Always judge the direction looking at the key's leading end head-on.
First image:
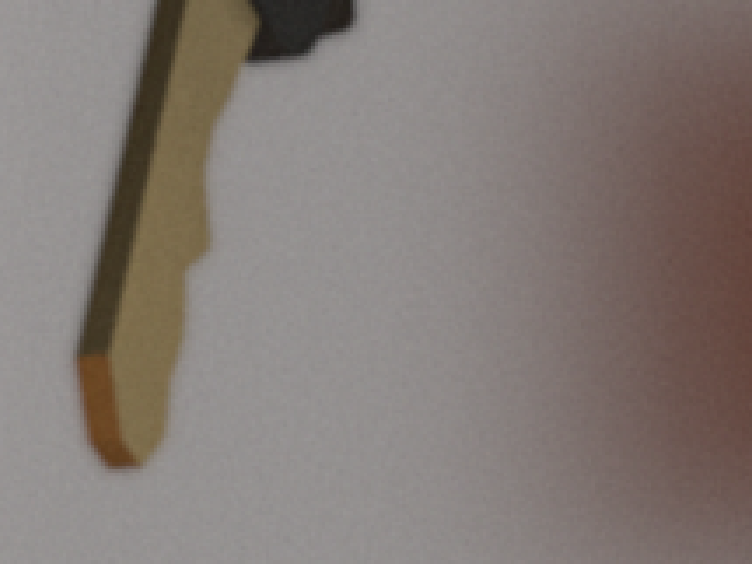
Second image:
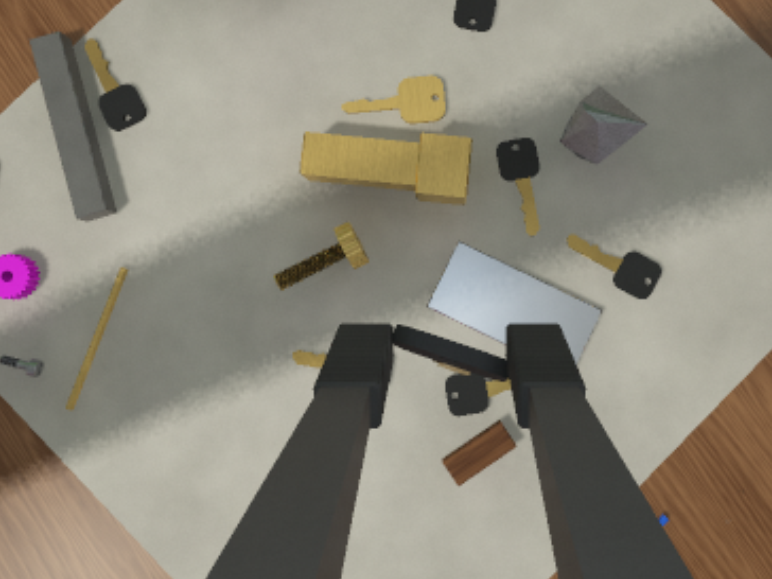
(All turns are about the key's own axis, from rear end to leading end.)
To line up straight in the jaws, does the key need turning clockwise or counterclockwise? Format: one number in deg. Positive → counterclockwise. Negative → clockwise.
-18
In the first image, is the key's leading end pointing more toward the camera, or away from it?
Toward
